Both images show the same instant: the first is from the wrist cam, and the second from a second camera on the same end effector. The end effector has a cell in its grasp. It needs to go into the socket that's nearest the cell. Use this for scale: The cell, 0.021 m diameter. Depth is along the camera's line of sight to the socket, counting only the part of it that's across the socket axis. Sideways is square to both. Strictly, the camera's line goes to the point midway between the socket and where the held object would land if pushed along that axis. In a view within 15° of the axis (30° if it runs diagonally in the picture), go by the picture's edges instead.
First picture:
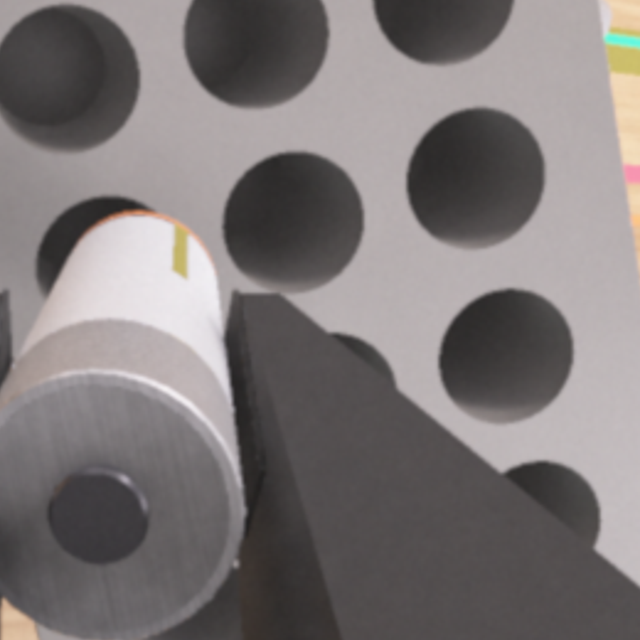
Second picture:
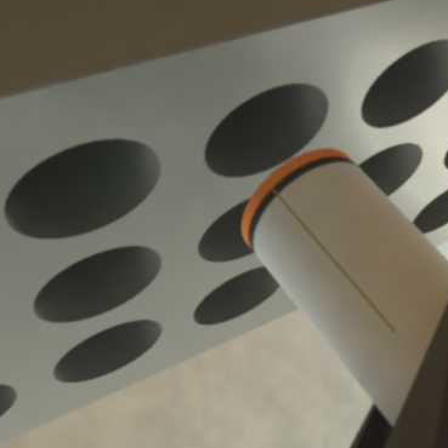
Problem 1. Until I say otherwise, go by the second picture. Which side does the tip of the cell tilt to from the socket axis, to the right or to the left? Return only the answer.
left
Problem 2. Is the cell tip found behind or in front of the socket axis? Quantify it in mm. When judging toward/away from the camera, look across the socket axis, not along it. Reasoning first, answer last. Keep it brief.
The second picture: tip at x=298, y=200, socket at x=268, y=132
The first picture: tip at x=140, y=285, socket at x=108, y=267
Let g be the gap along the axis, d the offset away from the second picture's camera, and s the offset to the right in the second picture
s ≈ -1.7 mm
In the second picture it looks 11.4 mm out along the axis: 0.86 g + 0.51 d = 11.4
In the first picture it looks 2.7 mm across the axis (right is positive): 0.99 d - 0.17 s = 2.7
Solving: g = 11.8 mm, d = 2.4 mm
Answer: 2.4 mm behind
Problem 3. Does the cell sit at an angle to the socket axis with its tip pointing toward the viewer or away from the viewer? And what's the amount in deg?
9° away
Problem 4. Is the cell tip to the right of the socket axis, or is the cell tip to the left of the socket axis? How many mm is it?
1.7 mm left
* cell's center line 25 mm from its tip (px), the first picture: x=130, y=336
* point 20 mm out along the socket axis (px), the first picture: x=127, y=302
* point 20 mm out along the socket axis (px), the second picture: x=330, y=229
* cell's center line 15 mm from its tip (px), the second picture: x=354, y=263
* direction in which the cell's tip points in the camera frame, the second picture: [-0.62, -0.64, 0.45]
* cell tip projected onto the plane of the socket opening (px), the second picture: x=263, y=144
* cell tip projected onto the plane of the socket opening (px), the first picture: x=128, y=266
